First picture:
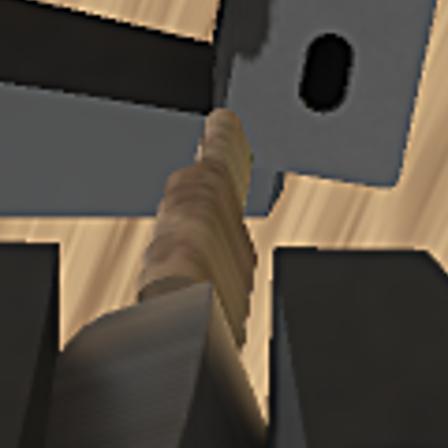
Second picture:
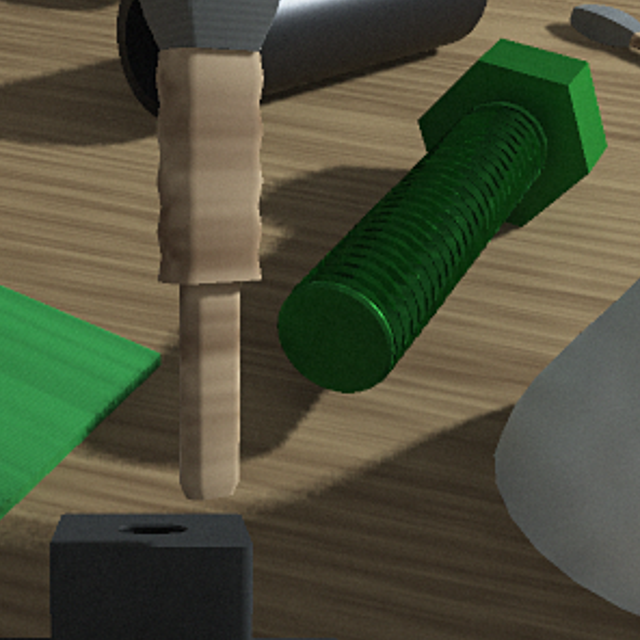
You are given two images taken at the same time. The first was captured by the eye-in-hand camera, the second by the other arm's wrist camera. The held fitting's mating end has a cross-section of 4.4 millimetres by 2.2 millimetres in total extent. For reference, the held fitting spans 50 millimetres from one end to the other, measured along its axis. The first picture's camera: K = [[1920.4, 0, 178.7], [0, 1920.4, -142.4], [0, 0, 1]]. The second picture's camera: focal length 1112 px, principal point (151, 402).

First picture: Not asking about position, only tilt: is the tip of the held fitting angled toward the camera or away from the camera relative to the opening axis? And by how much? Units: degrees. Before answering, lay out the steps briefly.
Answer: Tip at (230, 137)
30 mm back along its center line: (184, 346)
If it were straight, that would be at (246, 364)
The difference has a component of 24.1 px toward the camera
At about 19.69 px/mm, that's 24.1 / 19.69 = 1.2 mm
Its tail end leans asin(1.2 / 30) = 2° that way, so its tip points away from the camera
Final answer: Away, 2 deg
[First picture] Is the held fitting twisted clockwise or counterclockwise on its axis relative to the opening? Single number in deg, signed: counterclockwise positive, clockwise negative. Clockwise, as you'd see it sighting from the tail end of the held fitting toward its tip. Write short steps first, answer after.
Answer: Across its tip, its midline runs from (217, 141) to (243, 132)
Matched to the opening, that would run from (216, 134) to (244, 139)
So it's rolled about 30° counterclockwise
Final answer: 30
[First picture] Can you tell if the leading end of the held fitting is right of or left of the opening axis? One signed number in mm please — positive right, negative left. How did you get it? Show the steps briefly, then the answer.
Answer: Tip at (230, 137), opening at (327, 72)
Gap along the axis ≈ 3.6 mm
Pushed straight in, it lands at (229, 117)
Its miss has a component of 103.2 px left
Scale that way ≈ 15.68 px/mm
Offset = 103.2 / 15.68 = 6.6 mm
Final answer: -6.6
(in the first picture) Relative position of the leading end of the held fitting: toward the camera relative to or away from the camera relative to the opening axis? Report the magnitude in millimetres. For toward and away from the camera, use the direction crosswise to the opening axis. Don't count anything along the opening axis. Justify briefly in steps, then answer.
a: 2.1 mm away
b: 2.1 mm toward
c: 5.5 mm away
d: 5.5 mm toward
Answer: The first picture: tip at (230, 137), opening at (327, 72)
The second picture: tip at (209, 495), opening at (151, 528)
Let g be the gap along the axis, d the offset away from the first picture's camera, and s the offset to the right in the first picture
s ≈ -6.6 mm
In the first picture it looks 2.6 mm out along the axis: 0.33 g + 0.94 d + 0.08 s = 2.6
In the second picture it looks 2.3 mm out along the axis: 0.98 g + 0.07 d + 0.2 s = 2.3
Solving: g = 3.5 mm, d = 2.1 mm
Final answer: a
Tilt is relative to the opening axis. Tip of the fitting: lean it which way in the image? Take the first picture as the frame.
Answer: Left
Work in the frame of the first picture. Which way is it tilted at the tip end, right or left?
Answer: right
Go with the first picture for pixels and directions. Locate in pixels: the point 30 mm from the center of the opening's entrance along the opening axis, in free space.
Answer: (372, 272)
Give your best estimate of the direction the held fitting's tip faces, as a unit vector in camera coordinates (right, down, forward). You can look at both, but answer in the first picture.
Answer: [0.10, -0.19, 0.98]
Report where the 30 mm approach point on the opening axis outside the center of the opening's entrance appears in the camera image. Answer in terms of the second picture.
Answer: (151, 117)
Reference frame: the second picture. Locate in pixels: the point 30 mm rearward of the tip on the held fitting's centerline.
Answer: (210, 41)
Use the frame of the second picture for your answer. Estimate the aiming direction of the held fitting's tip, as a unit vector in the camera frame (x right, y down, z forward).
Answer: [0.01, 0.98, 0.20]
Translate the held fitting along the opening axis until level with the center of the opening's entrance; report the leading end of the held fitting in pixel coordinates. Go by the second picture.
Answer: (209, 545)
